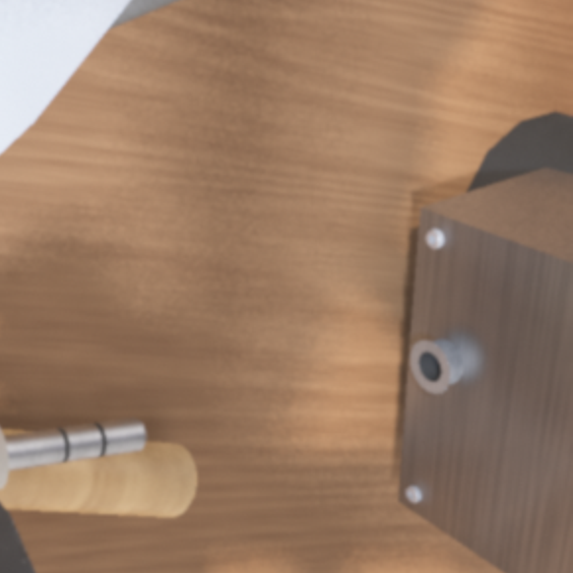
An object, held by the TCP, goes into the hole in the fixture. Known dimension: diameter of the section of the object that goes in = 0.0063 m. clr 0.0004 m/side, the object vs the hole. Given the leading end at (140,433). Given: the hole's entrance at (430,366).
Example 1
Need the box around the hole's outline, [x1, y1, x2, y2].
[418, 351, 441, 382]
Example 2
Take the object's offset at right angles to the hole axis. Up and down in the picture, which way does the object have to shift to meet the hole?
Down
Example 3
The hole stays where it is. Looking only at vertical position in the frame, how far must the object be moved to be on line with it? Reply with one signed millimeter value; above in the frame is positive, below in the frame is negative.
-6.9 mm
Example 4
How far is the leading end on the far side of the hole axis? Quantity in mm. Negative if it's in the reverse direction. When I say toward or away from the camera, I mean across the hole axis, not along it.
-21.1
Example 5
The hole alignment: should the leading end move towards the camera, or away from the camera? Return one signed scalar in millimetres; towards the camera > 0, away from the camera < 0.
-21.1
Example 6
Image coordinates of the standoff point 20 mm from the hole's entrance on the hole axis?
(355,393)
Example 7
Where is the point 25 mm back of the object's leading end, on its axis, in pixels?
(19,451)
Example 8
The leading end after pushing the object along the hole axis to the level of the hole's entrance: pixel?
(483,313)
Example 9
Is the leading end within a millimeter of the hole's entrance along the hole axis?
No
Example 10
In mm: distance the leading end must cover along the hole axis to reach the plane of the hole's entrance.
80.2 mm
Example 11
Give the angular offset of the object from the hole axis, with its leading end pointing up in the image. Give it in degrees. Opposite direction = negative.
-9
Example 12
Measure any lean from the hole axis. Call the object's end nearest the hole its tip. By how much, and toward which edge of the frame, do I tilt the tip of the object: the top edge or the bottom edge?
9° toward the top edge
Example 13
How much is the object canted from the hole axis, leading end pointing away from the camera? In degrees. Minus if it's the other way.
7
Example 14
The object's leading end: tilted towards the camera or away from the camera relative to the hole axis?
Away
